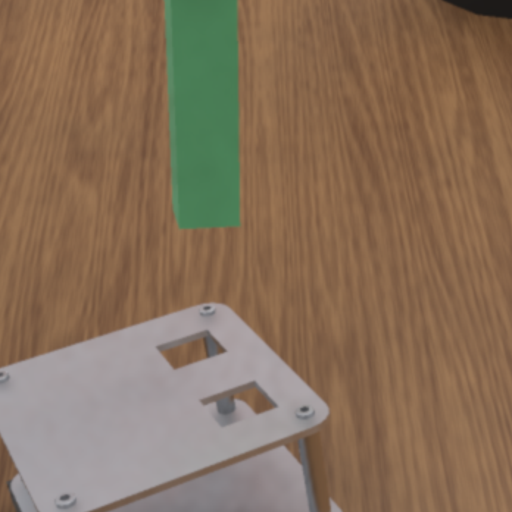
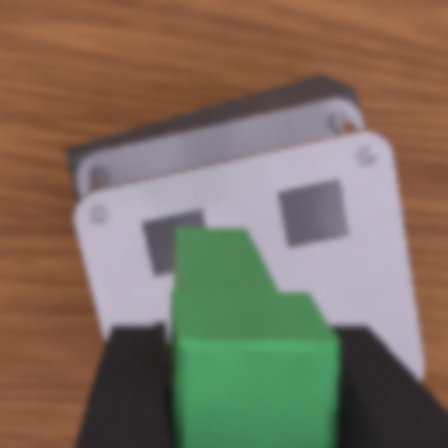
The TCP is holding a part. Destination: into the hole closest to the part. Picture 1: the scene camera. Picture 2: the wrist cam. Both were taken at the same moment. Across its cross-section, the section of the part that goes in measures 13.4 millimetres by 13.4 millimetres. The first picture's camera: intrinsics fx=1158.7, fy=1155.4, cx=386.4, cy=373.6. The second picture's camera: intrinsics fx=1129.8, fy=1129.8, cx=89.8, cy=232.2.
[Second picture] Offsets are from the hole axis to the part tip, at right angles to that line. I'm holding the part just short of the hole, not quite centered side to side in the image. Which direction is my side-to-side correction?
Leftward.
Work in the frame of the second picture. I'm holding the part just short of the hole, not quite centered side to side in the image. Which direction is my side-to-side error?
Rightward.
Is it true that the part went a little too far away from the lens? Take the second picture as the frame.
No
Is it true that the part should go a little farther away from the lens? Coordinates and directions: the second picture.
Yes
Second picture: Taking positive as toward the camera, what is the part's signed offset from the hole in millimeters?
+8.1 mm
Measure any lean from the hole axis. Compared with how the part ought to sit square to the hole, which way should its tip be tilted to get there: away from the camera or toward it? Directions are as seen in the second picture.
Toward it
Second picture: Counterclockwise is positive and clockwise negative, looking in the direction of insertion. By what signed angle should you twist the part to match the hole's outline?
+13.3°
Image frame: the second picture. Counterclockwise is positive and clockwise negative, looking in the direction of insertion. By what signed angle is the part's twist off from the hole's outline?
-13.3°
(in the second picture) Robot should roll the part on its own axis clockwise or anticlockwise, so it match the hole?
anticlockwise
